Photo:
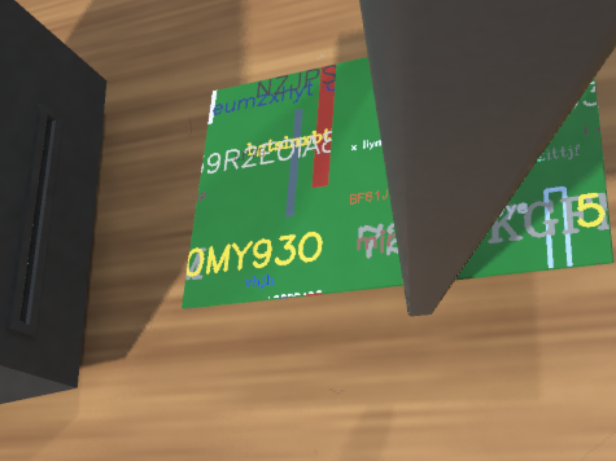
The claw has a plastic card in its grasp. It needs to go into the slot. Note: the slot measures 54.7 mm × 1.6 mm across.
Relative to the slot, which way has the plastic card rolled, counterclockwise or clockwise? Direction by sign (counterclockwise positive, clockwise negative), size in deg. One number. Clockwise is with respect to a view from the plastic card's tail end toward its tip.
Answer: 0.0
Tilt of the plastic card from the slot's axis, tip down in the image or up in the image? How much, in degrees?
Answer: Up, 5.1°
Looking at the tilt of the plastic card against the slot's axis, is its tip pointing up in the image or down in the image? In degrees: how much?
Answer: Up, 5.1°
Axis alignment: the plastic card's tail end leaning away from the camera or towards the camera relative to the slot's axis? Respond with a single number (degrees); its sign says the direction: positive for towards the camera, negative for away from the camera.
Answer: 5.1
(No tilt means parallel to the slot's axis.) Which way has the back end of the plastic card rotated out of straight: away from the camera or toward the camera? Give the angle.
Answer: Toward the camera, 5.1°
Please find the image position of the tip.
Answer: (198, 193)
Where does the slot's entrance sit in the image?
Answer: (39, 213)
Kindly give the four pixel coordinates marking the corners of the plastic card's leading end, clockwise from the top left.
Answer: (211, 96), (213, 98), (184, 303), (181, 301)
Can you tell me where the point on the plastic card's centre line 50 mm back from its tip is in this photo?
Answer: (412, 157)
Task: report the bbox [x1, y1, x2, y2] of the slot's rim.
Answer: [22, 119, 53, 319]
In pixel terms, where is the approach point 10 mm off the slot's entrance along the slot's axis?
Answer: (73, 203)
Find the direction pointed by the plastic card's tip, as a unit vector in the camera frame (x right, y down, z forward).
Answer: [-0.94, 0.11, 0.32]
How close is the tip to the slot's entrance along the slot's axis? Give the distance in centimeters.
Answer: 4.2 cm
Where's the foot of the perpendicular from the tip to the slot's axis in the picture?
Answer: (192, 168)
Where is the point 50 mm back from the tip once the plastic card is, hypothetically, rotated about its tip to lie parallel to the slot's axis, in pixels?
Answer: (412, 133)
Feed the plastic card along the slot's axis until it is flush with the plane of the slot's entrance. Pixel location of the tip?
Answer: (45, 236)
